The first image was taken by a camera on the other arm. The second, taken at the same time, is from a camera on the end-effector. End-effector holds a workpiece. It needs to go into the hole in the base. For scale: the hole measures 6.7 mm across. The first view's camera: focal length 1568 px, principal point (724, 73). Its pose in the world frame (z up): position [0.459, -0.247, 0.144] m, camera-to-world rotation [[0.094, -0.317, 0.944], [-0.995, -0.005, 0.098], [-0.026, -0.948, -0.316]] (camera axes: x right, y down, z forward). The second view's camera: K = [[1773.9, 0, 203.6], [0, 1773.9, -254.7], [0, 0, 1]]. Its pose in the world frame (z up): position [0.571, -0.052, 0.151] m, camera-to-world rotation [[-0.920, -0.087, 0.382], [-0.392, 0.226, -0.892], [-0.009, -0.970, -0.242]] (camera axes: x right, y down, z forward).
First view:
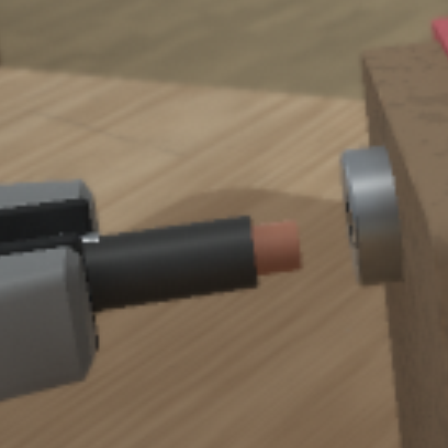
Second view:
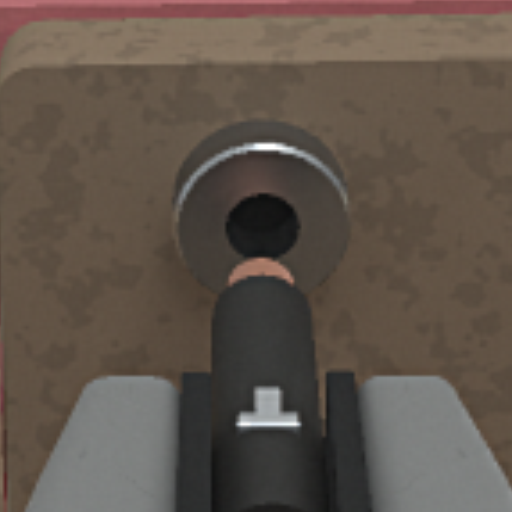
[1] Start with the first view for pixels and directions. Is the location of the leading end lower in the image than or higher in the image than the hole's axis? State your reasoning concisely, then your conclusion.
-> Leading end at (299, 244), hole at (349, 219)
Gap along the axis ≈ 5.9 mm
Pushed straight in, it lands at (350, 236)
Its miss has a component of 17.4 px toward the bottom of the picture
Scale that way ≈ 8.59 px/mm
Offset = 17.4 / 8.59 = 2.0 mm
Final answer: lower
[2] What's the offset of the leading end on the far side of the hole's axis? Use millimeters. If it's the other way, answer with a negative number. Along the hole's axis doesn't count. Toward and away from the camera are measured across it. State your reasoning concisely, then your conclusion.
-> The first view: leading end at (299, 244), hole at (349, 219)
The second view: leading end at (260, 287), hole at (262, 227)
Let g be the gap along the axis, d the offset away from the first view's camera, and s the offset downward in the first view
s ≈ 2.0 mm
In the first view it looks 6.0 mm out along the axis: 1.0 g + 0.05 d = 6.0
In the second view it looks -0.7 mm across the axis (right is positive): -0.95 d + 0.31 s = -0.7
Solving: g = 5.9 mm, d = 1.4 mm
Final answer: +1.4
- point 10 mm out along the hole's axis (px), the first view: (260, 232)
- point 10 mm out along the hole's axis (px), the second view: (268, 287)
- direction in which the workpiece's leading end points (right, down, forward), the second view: [0.01, -0.24, 0.97]
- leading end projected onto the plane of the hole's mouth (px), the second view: (257, 251)
